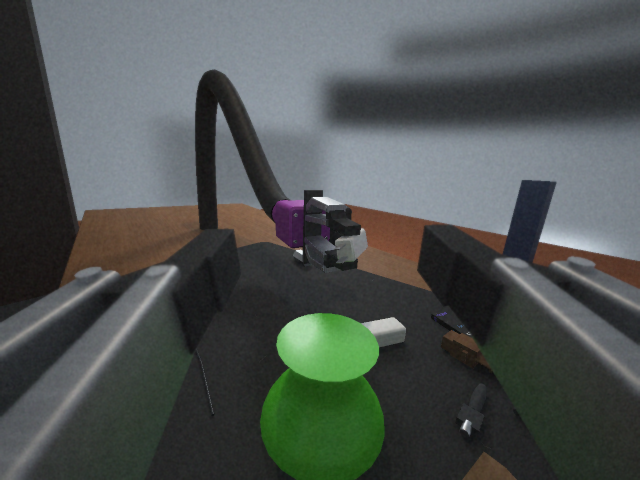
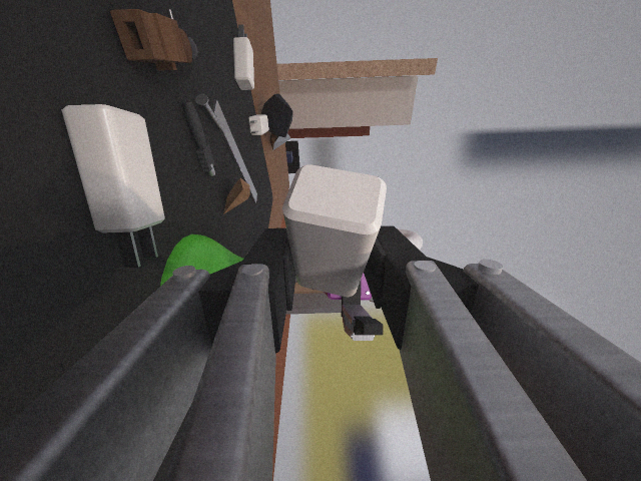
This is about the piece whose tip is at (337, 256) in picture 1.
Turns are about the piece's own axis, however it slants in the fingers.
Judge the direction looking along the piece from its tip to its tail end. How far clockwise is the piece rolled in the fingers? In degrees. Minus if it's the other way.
-15
